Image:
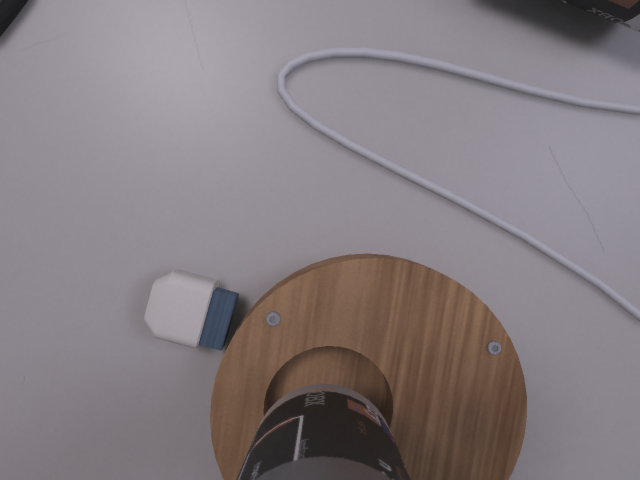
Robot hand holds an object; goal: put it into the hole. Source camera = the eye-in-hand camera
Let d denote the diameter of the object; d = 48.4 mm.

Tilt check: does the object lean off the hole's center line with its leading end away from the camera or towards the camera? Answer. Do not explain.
Away

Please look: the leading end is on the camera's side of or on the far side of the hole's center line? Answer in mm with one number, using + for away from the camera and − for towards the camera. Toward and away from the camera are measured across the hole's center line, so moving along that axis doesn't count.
3.7

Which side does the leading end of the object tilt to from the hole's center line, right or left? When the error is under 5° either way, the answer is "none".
none

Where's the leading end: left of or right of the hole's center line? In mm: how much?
4.1 mm left

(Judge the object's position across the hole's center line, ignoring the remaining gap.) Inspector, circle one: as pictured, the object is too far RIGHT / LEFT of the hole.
Left

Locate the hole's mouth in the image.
[328, 409]

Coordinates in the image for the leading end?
[323, 453]

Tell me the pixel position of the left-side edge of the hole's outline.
[264, 419]

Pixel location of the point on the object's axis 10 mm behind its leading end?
[323, 466]

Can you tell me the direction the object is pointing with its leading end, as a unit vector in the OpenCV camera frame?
[0.00, 0.04, 1.00]

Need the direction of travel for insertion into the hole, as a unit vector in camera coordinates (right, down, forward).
[-0.06, -0.09, 0.99]

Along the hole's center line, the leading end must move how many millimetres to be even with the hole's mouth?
25.1 mm

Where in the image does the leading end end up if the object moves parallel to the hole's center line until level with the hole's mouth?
[319, 420]

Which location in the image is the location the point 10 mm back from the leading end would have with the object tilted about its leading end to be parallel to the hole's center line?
[325, 469]
